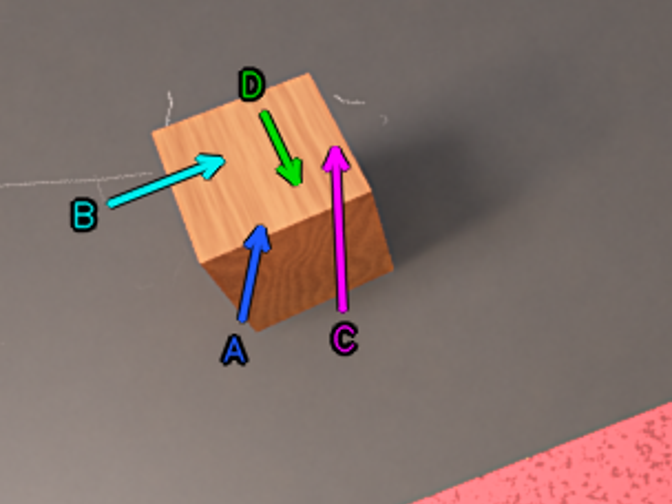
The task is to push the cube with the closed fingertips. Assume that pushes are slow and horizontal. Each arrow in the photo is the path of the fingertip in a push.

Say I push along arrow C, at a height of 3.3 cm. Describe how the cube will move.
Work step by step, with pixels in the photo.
The push goes from (342, 309) to (335, 150).
In the photo, it goes mostly up.
The center of mass is at (281, 206). Projected to the push's height, it's at (273, 189).
The push's line passes right of the center of mass.
Pushing up, right of the center of mass, turns it counterclockwise.
Answer: It slides, and turns counterclockwise by about 35° (seen from above).
